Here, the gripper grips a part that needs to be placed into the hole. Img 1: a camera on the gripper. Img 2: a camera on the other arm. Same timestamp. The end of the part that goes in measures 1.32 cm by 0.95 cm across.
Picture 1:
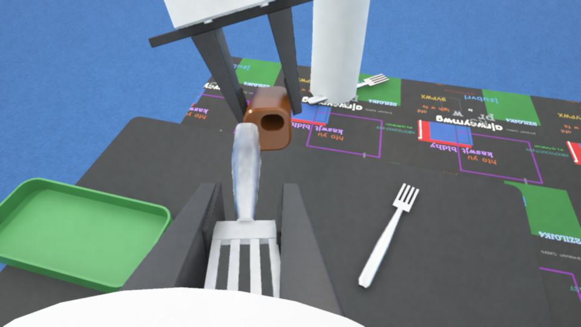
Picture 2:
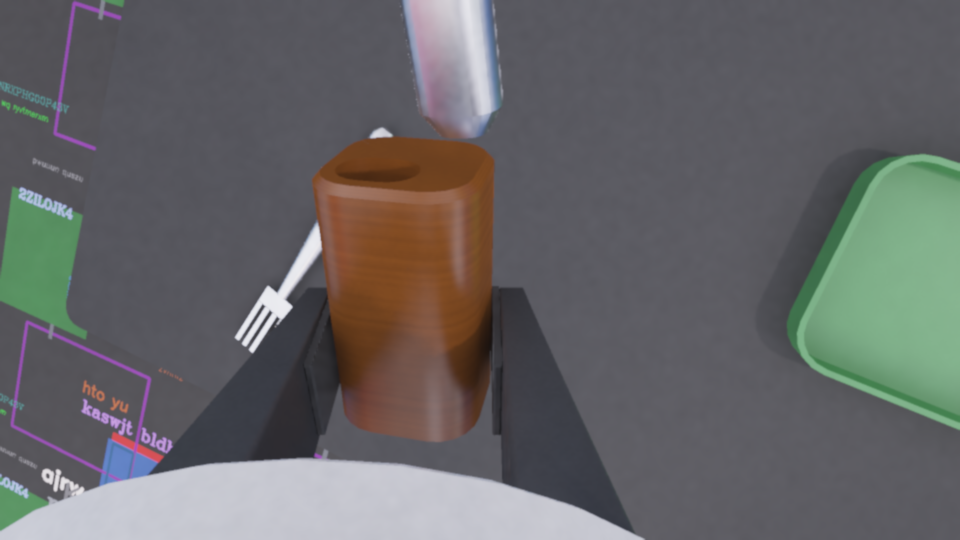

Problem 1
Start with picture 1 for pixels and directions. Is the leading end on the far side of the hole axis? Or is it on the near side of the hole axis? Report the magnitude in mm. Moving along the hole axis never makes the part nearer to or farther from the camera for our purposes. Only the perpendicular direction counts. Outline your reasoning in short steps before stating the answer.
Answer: Picture 1: leading end at [246, 128], hole at [272, 122]
Picture 2: leading end at [464, 131], hole at [377, 169]
Let g be the gap along the axis, d the offset away from picture 1's camera, and s the offset to the right in picture 1
s ≈ -13.8 mm
In picture 1 it looks 5.7 mm out along the axis: 0.34 g + 0.94 d + 0.09 s = 5.7
In picture 2 it looks 5.1 mm out along the axis: 0.94 g + 0.27 d + 0.22 s = 5.1
Solving: g = 7.3 mm, d = 4.7 mm
Answer: Far side, 4.7 mm

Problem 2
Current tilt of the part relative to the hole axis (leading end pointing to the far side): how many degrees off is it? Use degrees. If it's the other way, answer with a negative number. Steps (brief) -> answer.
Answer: If it were straight, the part would be seen about 22° from end-on
It's seen about 16° from end-on
Its back end leans 22 - 16 = 6° to the near side, so its leading end points to the far side
Answer: 6

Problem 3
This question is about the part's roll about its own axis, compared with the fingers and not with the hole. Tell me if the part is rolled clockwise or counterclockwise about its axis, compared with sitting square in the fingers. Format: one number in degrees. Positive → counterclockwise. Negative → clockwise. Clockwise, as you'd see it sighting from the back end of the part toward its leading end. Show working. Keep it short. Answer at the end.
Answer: Across its leading end, its midline runs from [240, 128] to [253, 129]
Square in the fingers, that would run from [240, 129] to [253, 128]
So it's rolled about 2° clockwise
Answer: -2

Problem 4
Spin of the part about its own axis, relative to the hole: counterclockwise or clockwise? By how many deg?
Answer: Clockwise, 6°
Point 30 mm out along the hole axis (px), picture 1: [269, 141]
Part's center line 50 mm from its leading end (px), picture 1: [246, 159]
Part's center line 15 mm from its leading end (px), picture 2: [450, 31]
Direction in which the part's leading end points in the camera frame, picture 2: [0.12, 0.83, 0.54]
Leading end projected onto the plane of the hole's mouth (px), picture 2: [464, 175]
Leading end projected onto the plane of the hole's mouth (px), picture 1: [248, 124]
